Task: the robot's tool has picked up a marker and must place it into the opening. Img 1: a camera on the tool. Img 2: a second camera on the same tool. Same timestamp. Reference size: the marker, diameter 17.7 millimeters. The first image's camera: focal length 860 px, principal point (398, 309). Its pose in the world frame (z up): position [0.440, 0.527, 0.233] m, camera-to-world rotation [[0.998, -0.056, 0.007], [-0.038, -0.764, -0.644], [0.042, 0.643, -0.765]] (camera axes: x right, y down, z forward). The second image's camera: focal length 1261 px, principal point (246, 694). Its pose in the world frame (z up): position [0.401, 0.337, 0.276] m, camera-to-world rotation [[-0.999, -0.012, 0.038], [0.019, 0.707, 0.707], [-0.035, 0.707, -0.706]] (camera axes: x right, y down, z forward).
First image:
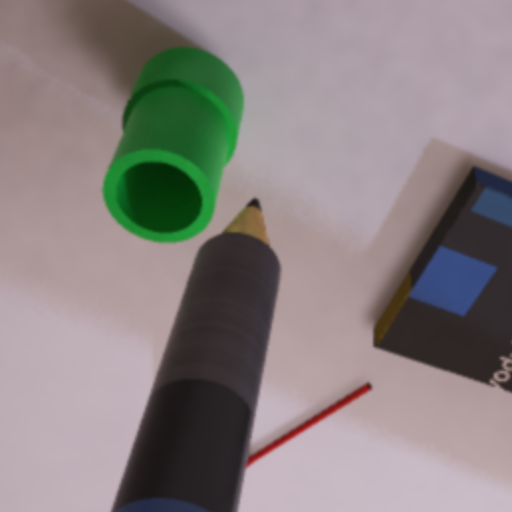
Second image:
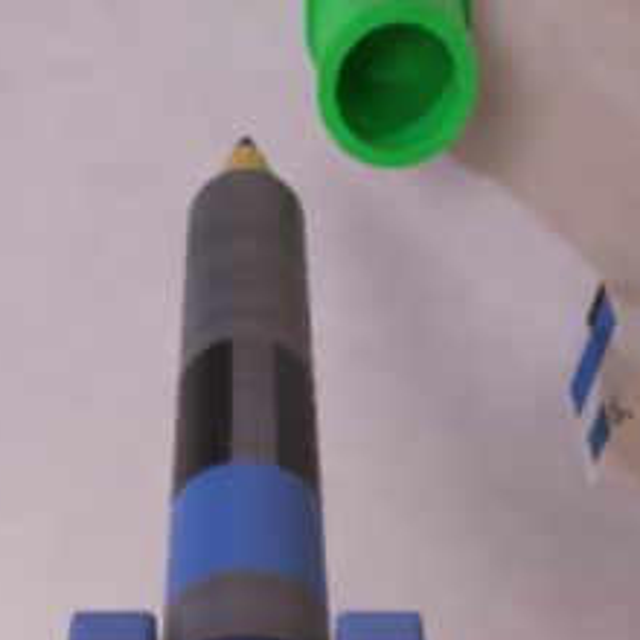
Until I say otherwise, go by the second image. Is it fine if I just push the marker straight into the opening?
Not yet. Tilt the marker's tail end 3° nearer to the camera, pivoting on its leading end. Shift the marker 25.1 mm to the right and 3.3 mm nearer to the camera. Then guide it straight in.
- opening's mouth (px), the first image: (159, 198)
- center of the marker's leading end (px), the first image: (255, 201)
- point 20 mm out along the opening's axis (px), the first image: (144, 246)
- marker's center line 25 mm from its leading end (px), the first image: (240, 261)
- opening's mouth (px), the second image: (396, 88)
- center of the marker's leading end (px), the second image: (246, 141)
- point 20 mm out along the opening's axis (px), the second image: (402, 135)
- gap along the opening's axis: 10.6 mm
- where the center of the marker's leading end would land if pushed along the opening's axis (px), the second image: (248, 116)
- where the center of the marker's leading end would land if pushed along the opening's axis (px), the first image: (259, 177)
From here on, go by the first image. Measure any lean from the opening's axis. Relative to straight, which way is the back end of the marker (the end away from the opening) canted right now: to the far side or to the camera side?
Camera side
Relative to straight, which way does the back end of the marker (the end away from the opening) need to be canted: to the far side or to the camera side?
Far side
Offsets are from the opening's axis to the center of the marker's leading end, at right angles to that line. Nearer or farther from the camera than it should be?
nearer
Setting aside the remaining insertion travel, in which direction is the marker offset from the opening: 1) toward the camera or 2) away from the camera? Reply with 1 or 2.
1
